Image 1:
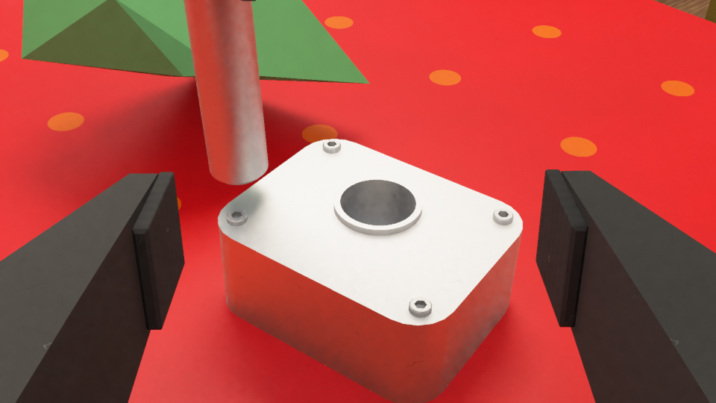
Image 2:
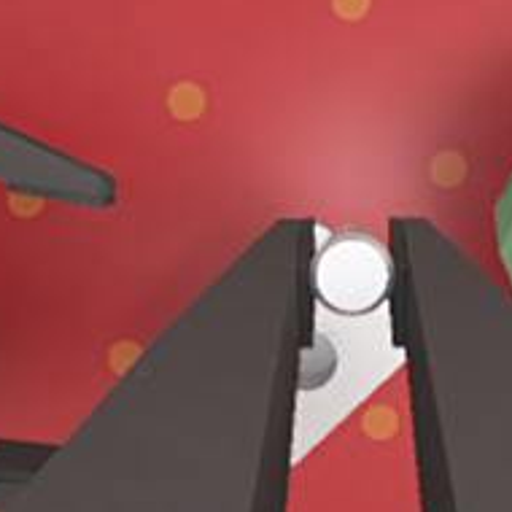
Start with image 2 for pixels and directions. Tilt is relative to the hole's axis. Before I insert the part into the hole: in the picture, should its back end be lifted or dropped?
Dropped
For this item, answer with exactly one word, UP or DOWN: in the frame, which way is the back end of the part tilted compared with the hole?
UP
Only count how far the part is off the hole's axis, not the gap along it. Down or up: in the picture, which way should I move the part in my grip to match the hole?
down
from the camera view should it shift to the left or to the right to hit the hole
to the left
